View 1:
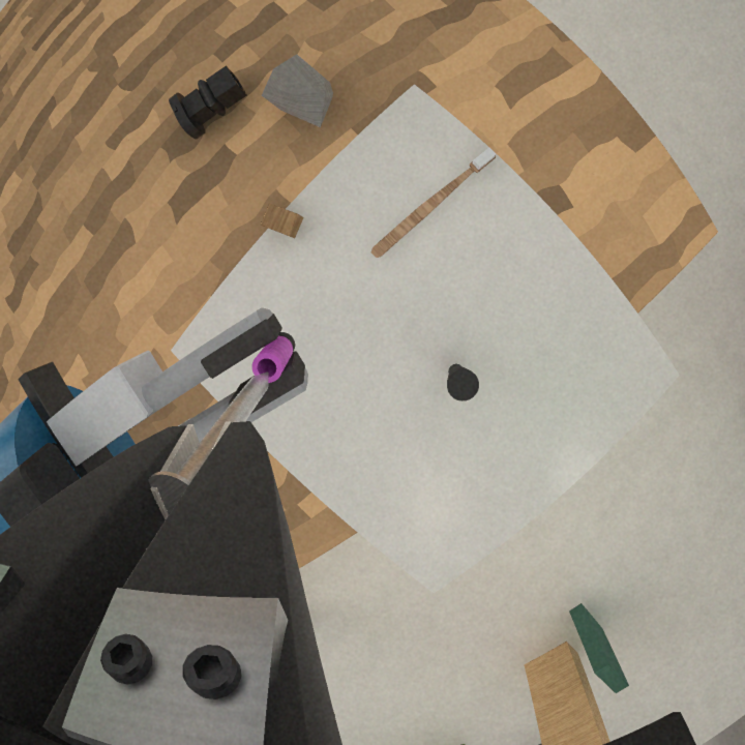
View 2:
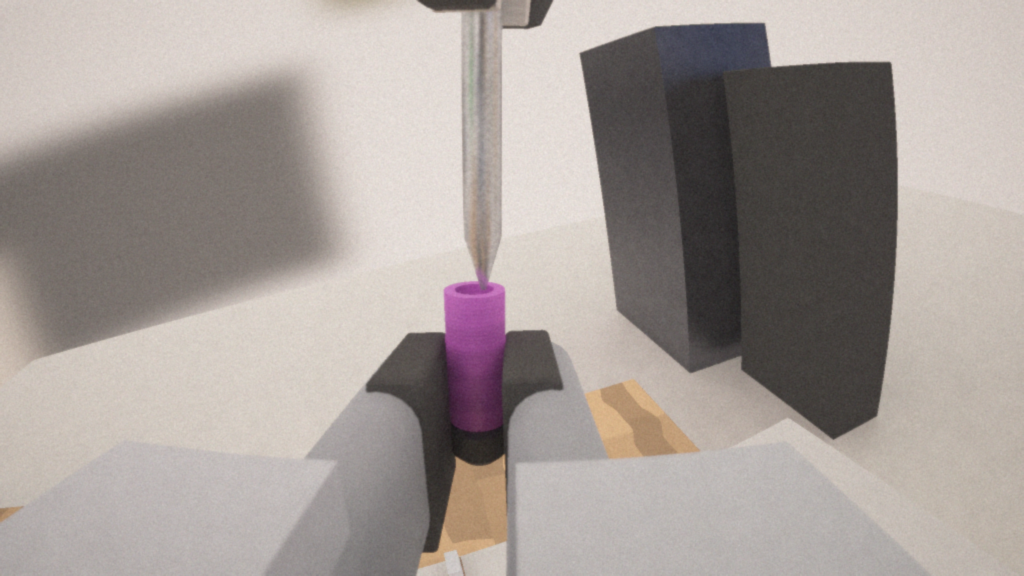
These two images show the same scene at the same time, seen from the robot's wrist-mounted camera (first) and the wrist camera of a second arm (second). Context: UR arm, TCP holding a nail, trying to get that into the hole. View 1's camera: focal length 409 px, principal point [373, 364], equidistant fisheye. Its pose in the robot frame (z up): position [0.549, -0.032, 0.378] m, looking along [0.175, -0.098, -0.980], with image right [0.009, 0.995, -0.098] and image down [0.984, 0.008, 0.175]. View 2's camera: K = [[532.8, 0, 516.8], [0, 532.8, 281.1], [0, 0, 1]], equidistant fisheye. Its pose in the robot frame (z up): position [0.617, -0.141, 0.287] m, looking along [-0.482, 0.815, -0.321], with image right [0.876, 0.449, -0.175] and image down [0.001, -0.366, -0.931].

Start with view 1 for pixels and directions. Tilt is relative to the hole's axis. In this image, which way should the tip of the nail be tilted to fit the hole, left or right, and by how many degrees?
Left, 5 degrees

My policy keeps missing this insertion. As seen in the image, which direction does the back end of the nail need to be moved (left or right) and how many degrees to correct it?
Right, 5 degrees

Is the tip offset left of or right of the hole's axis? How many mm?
0 mm

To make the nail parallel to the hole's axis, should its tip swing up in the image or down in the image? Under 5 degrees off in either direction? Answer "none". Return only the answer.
none

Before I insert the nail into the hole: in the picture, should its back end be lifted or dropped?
Lifted

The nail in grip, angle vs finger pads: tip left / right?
right

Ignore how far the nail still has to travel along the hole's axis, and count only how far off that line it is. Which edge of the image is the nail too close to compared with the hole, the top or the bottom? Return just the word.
bottom

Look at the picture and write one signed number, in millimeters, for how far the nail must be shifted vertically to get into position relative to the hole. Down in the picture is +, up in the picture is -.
-2 mm
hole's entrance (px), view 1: [266, 368]
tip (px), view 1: [267, 373]
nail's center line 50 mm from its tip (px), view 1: [201, 463]
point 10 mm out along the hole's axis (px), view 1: [259, 378]
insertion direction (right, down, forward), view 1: [-0.04, -0.30, 0.95]
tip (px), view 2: [483, 289]
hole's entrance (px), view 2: [474, 289]
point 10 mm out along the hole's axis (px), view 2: [472, 225]
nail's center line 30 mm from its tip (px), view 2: [481, 90]
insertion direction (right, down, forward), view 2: [0.00, 0.96, 0.26]
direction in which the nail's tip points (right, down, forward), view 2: [-0.01, 0.93, 0.36]
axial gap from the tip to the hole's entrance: 0 mm
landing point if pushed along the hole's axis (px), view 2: [483, 290]
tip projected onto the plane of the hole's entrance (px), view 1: [267, 373]

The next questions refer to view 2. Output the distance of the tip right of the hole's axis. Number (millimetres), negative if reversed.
1

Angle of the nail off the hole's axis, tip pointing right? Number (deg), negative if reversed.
0
